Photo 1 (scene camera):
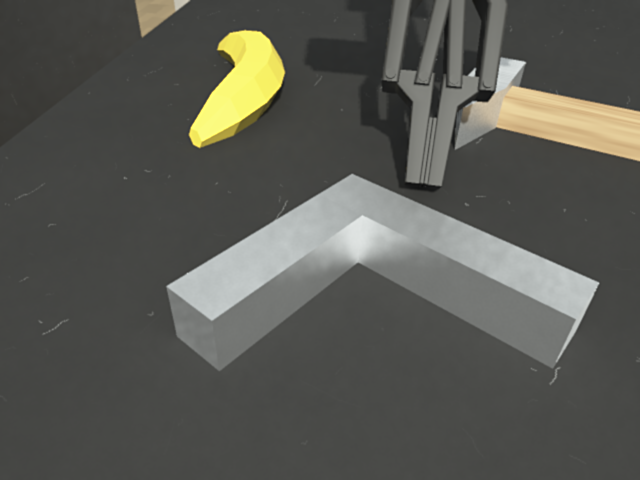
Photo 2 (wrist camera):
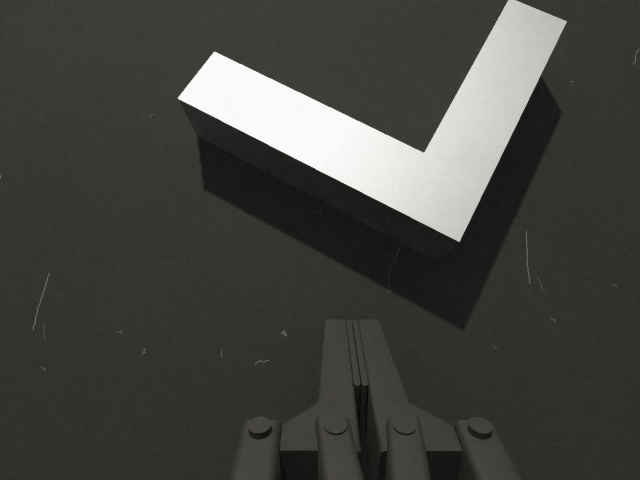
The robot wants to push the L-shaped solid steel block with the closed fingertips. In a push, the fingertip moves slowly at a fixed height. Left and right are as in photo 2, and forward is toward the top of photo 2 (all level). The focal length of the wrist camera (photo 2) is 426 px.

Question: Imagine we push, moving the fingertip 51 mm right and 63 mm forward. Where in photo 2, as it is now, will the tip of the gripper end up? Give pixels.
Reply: (490, 162)

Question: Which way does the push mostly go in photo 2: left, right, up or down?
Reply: up

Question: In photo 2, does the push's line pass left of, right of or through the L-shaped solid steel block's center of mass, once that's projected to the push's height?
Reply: Right of it

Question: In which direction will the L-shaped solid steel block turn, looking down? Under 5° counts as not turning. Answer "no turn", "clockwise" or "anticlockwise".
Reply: anticlockwise
